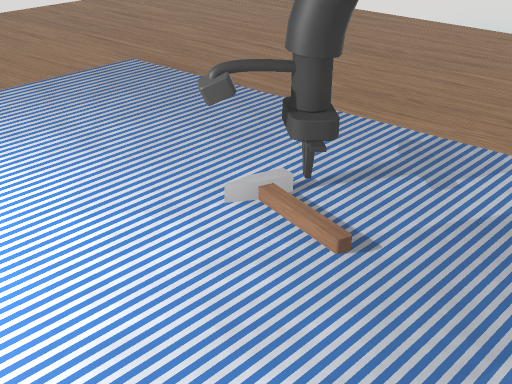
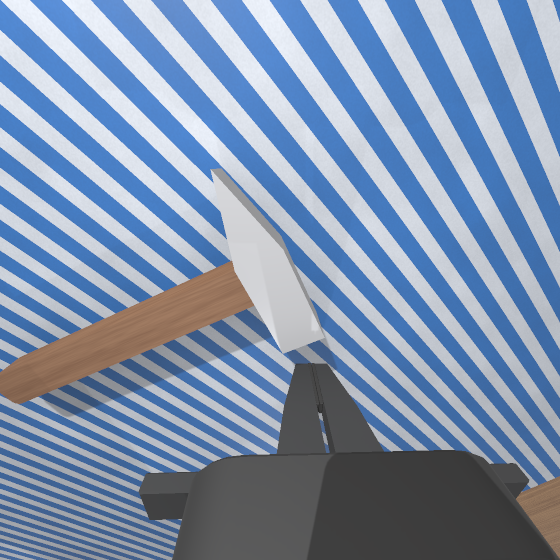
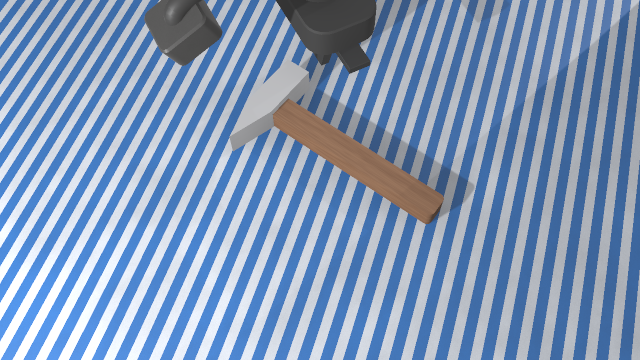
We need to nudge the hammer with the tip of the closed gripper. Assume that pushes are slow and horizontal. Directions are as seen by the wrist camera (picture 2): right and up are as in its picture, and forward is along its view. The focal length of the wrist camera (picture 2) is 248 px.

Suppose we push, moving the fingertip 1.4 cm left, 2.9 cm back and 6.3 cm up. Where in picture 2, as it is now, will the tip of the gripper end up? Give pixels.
[287, 251]

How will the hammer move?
It slides, and turns counterclockwise by about 25° (seen from above).
